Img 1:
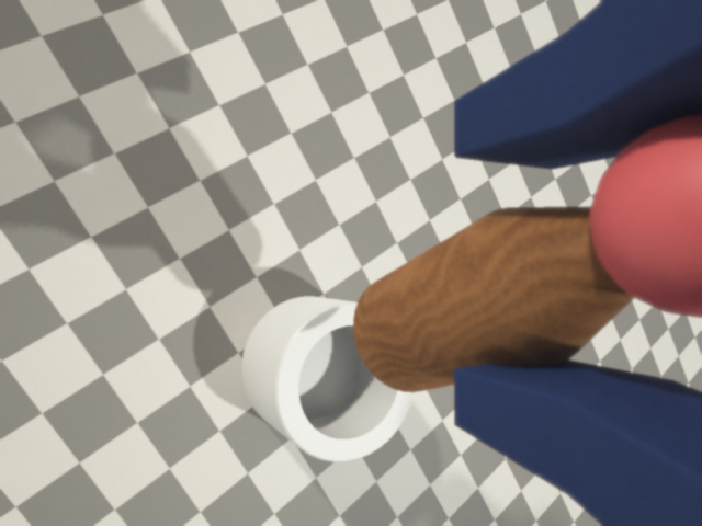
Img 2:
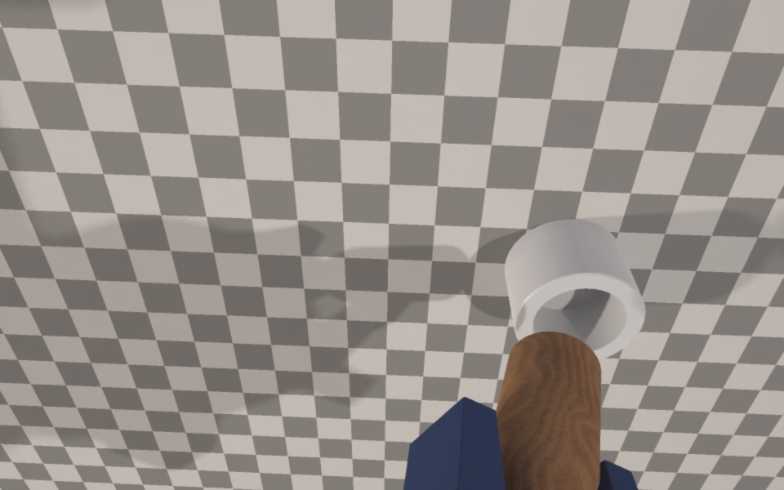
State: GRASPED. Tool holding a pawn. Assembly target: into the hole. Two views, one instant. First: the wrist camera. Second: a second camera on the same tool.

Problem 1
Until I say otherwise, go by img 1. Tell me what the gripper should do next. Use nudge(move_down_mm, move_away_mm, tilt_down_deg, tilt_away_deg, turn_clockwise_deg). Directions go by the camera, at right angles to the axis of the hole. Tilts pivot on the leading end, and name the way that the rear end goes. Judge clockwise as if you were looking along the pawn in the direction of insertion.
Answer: nudge(11.5, 4.9, 17, 7, 0)
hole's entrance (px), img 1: (351, 382)
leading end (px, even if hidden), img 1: (404, 332)
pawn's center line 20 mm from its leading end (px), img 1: (481, 302)
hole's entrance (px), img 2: (579, 322)
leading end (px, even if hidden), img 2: (553, 368)
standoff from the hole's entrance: 20.4 mm
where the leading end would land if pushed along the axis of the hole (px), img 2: (539, 304)
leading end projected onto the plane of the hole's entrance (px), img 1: (348, 320)
